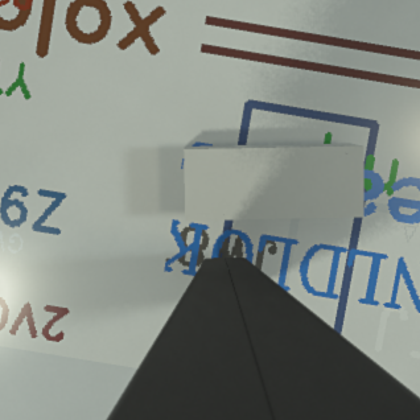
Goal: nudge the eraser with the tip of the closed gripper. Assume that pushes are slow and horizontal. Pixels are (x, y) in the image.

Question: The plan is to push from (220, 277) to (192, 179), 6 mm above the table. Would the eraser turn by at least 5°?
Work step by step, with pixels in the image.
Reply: In the image, it goes mostly up.
The center of mass is at (270, 180).
The push's line passes left of the center of mass.
Pushing up, left of the center of mass, turns it clockwise.
Answer: Yes
